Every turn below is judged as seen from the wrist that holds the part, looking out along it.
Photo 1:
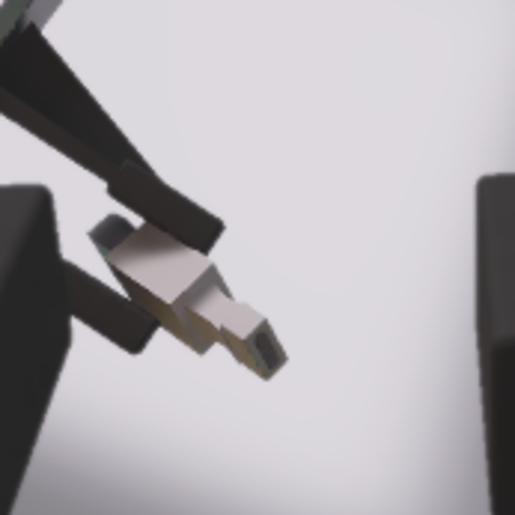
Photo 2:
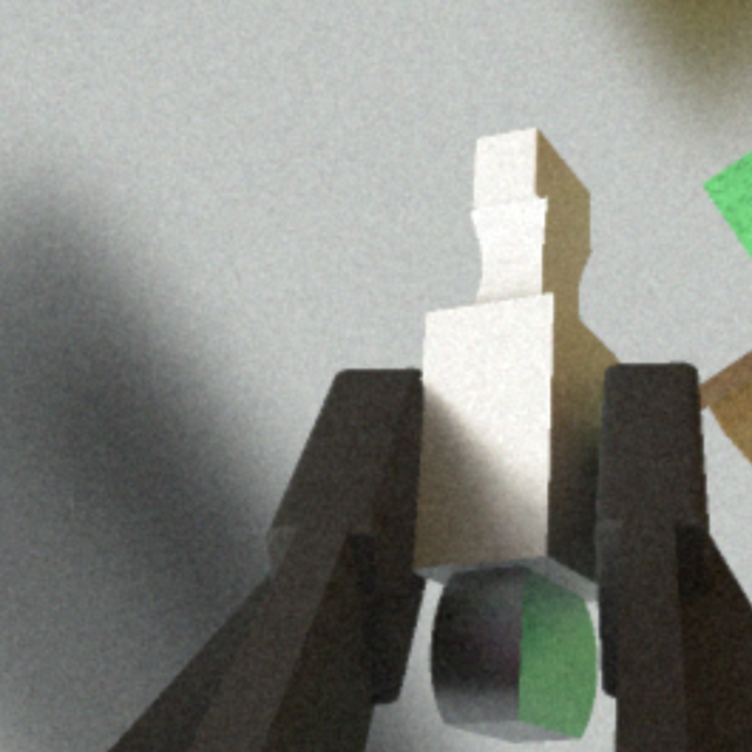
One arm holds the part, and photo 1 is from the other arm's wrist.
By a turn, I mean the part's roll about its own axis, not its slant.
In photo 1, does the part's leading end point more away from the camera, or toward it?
toward

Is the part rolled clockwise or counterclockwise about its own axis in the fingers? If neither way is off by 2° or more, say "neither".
counterclockwise
